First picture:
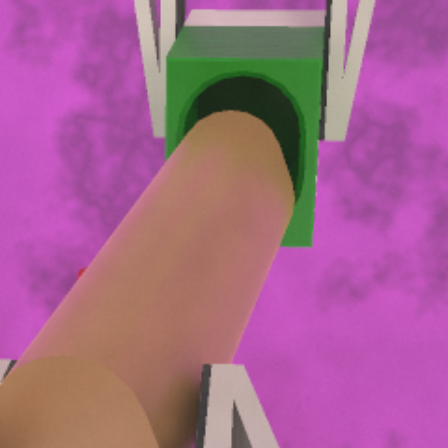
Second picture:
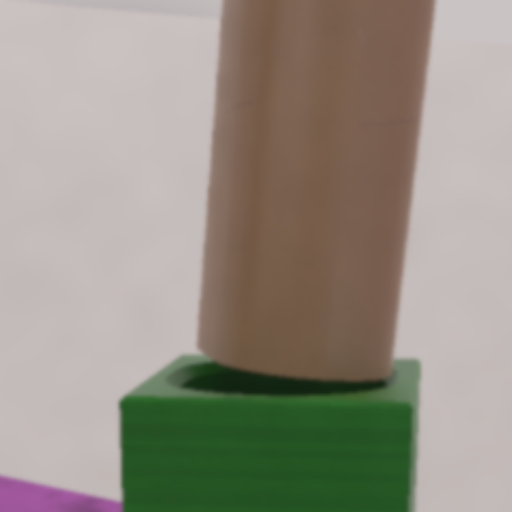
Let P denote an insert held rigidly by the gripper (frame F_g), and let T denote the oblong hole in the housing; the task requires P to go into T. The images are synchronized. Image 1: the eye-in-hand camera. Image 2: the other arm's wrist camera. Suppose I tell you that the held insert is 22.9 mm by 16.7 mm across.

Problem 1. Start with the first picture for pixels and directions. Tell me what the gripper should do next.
Swing the insert's tail end 4.9° right, pivoting on its tip. Roll it 20.5° clockwise, as seen from its tail end. Move the insert 3.8 mm toward the camera. Then push it straight in.

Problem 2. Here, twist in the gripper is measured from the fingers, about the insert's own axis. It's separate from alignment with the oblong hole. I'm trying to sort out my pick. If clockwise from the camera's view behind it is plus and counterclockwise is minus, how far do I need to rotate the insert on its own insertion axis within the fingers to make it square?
20.5°
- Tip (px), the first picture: [237, 180]
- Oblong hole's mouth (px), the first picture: [240, 155]
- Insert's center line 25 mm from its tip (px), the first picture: [210, 228]
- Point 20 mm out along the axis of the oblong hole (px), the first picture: [231, 191]
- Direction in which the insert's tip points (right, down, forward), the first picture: [0.25, -0.46, 0.86]
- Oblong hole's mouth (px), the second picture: [283, 375]
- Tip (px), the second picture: [291, 359]
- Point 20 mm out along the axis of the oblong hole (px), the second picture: [285, 140]
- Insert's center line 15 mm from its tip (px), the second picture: [308, 189]
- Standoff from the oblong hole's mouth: 1.0 mm
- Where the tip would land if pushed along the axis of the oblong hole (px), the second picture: [291, 370]
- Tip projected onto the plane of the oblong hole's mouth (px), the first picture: [237, 178]
